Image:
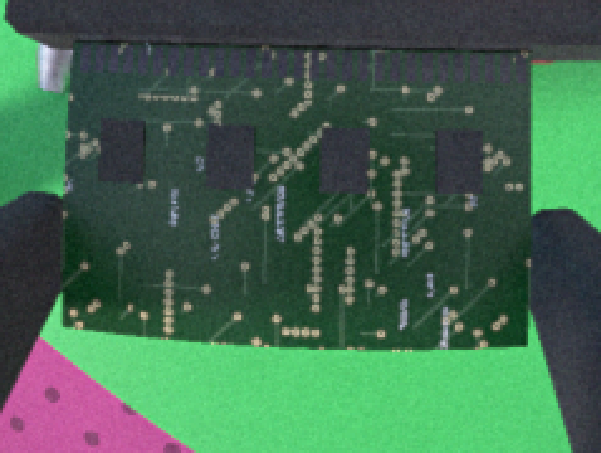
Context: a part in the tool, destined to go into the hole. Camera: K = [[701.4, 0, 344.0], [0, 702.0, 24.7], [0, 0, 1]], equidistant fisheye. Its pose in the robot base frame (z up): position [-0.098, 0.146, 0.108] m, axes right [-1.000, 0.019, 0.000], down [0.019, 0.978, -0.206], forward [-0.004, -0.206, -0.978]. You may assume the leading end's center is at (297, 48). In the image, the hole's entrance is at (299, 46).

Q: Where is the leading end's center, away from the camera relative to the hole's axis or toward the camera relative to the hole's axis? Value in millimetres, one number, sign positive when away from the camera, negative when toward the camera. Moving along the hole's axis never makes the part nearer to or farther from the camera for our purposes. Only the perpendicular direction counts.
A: 0.0

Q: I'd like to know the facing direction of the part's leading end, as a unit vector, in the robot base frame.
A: [-0.04, -1.00, 0.00]

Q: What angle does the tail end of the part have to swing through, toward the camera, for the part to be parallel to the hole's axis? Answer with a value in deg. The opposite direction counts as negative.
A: 0

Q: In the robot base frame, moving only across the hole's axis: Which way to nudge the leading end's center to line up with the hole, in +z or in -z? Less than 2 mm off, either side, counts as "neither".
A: neither

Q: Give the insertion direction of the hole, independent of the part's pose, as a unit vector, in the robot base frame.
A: [-0.04, -1.00, 0.00]
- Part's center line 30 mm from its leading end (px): (290, 287)
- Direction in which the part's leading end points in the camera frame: [0.02, -0.98, 0.21]
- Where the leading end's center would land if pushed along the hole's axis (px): (297, 46)
